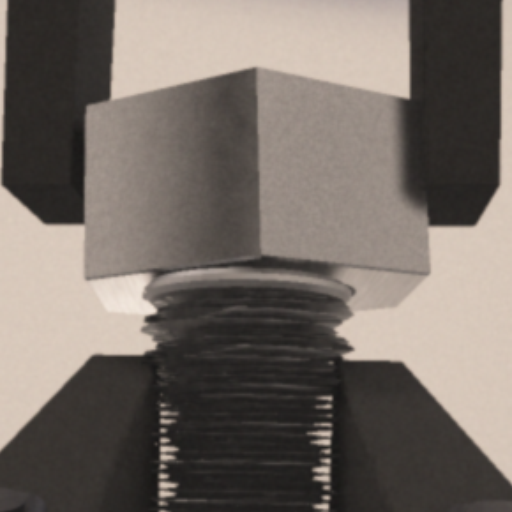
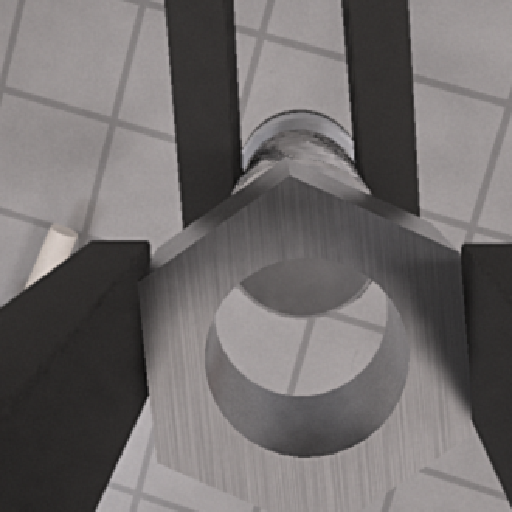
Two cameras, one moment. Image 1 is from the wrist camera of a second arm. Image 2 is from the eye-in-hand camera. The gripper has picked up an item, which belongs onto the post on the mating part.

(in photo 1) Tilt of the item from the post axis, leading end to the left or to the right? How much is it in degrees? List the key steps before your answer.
Leading end at [254, 295]
20 mm back along its center line: [251, 137]
If it were straight, that would be at [256, 137]
The difference has a component of 5.0 px to the left
At about 8.0 px/mm, that's 5.0 / 8.0 = 0.6 mm
Its tail end leans asin(0.6 / 20) = 2° that way, so its leading end points to the right
=> right, 2 degrees
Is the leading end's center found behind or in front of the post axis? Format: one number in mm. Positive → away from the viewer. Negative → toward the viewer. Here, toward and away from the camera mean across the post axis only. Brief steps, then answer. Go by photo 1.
Leading end at [254, 295], post at [247, 286]
Gap along the axis ≈ 0.8 mm
Pushed straight on, it lands at [254, 301]
Its miss has a component of 14.7 px away from the viewer
Scale that way ≈ 1.46 px/mm
Offset = 14.7 / 1.46 = 10.1 mm
=> 10.1
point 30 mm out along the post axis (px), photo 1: [250, 35]
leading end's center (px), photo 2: [300, 311]
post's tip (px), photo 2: [302, 240]
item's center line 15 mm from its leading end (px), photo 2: [305, 344]
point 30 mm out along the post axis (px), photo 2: [303, 295]
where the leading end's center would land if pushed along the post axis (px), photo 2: [300, 310]
